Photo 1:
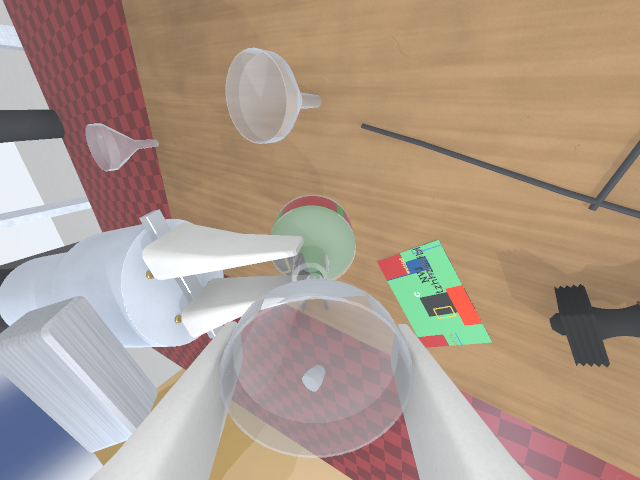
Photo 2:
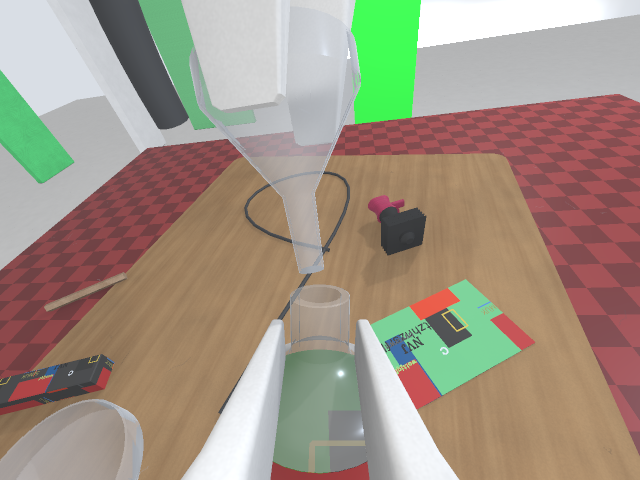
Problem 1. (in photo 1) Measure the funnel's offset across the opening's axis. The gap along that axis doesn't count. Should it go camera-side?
No.

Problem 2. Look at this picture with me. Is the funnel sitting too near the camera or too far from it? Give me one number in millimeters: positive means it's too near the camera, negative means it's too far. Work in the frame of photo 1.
+3.7 mm

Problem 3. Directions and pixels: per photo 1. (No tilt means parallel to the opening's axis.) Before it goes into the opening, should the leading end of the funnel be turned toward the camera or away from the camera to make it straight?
toward

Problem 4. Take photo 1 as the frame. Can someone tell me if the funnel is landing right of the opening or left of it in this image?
It's landing right of it.

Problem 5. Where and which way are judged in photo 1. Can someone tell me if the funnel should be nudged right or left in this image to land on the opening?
It should be nudged left.
